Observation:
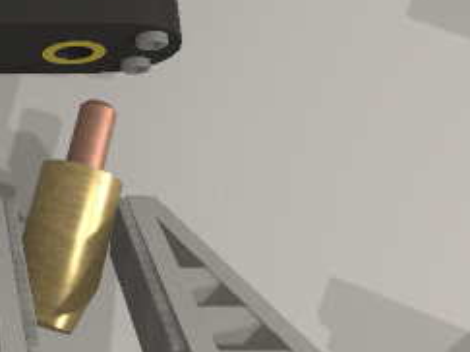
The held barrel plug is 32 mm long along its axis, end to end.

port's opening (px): (73, 52)
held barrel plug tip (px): (99, 105)
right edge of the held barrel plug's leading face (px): (112, 108)
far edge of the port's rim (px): (74, 59)
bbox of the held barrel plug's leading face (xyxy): [87, 99, 112, 110]
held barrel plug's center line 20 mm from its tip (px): (66, 235)
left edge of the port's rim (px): (53, 54)
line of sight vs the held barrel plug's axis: 71°
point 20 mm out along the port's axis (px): (83, 183)
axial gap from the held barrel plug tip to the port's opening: 8 mm
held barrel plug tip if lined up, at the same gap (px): (77, 104)
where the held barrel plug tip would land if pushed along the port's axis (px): (95, 53)

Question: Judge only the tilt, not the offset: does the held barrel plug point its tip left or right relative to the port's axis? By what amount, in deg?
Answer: 18° right

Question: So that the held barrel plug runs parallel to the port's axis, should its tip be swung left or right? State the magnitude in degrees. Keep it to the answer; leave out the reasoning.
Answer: 18° left

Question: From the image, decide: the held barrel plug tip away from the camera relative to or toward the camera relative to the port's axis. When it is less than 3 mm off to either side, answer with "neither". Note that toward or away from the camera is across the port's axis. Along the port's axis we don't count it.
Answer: neither
